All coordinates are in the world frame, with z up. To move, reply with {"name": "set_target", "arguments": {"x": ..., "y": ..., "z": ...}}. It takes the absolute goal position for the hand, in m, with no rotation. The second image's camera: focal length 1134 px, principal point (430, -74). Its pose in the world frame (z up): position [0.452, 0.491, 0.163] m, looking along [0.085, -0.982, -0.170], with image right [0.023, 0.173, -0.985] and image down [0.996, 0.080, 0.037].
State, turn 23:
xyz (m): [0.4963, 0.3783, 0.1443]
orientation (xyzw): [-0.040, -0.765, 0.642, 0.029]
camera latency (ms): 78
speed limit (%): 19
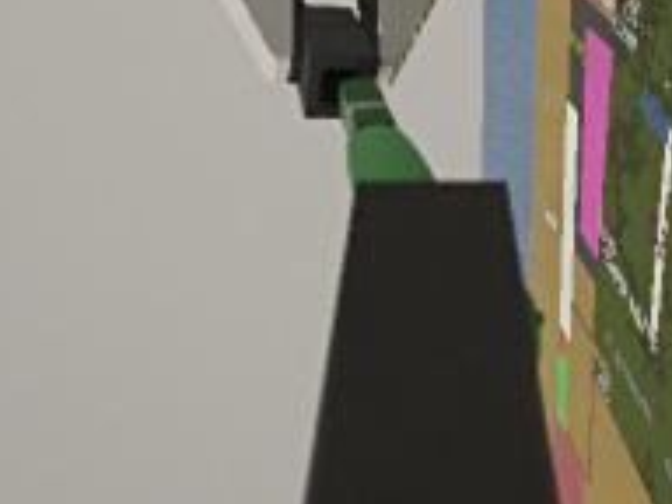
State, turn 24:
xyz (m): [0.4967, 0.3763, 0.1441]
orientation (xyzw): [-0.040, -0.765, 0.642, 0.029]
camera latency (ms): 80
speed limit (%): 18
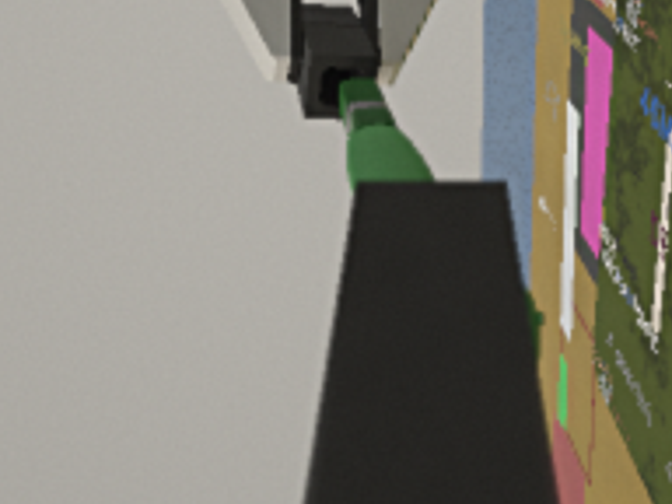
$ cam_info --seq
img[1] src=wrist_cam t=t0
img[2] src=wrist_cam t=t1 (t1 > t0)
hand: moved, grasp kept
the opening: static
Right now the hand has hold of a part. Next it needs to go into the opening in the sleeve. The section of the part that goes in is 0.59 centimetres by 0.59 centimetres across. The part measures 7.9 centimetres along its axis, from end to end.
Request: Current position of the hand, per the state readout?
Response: [0.4967, 0.3763, 0.1441]
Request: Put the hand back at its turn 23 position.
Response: {"name": "set_target", "arguments": {"x": 0.4963, "y": 0.3783, "z": 0.1443}}
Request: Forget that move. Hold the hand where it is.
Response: {"name": "set_target", "arguments": {"x": 0.4967, "y": 0.3763, "z": 0.1441}}
